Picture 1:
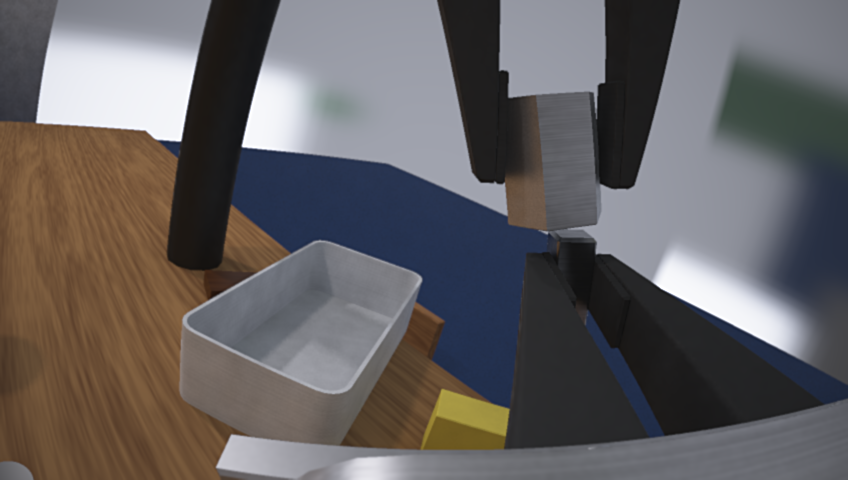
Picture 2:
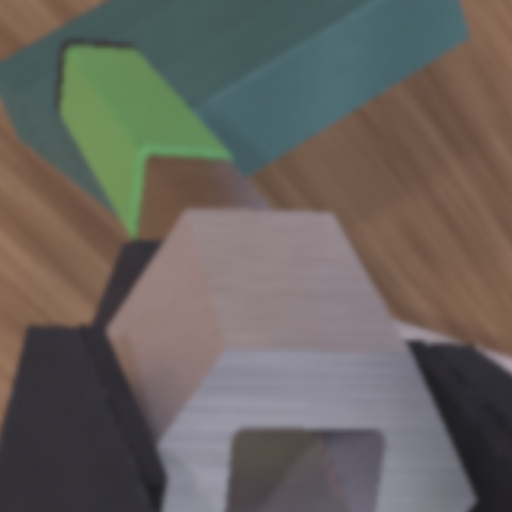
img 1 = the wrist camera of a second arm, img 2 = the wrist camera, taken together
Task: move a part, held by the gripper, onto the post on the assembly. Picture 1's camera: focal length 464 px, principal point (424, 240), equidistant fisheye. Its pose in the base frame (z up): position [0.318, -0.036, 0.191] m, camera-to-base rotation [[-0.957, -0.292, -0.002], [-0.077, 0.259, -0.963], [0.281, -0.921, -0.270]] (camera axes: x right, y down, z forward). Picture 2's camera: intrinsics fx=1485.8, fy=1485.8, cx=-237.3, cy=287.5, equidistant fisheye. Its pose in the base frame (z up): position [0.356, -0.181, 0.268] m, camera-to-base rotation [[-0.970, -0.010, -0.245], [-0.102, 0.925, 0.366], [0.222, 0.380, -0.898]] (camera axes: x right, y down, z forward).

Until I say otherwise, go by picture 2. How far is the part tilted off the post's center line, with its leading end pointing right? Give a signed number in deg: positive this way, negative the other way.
8

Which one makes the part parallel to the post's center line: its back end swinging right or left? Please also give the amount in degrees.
8° right

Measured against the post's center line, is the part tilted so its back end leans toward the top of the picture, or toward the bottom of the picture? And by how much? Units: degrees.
0°

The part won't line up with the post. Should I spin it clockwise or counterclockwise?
Spin it 5° clockwise.

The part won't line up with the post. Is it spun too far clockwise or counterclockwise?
It's spun 5° too far counterclockwise.

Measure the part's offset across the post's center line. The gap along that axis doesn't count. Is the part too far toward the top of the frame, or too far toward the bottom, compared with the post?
Too far toward the top

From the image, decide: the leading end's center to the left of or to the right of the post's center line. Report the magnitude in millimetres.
4 mm left
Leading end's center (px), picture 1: (556, 218)
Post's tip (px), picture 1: (572, 233)
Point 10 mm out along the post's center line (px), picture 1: (576, 190)
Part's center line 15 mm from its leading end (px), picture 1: (552, 153)
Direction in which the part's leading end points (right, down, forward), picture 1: [0.12, 0.96, 0.26]
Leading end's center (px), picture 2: (250, 329)
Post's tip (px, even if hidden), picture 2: (279, 336)
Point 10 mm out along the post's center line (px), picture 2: (314, 387)
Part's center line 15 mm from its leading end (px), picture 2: (275, 409)
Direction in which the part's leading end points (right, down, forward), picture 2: [0.18, -0.35, 0.92]
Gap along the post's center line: 3 mm
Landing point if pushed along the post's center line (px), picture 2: (241, 315)
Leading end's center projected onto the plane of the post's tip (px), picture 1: (555, 231)
